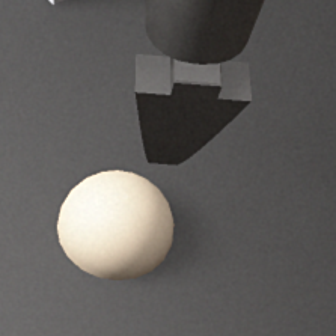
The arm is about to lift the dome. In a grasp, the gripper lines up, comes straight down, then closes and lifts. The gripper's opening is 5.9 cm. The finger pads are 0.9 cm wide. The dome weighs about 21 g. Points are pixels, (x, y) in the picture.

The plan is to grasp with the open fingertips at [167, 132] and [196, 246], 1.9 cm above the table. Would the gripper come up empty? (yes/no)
yes
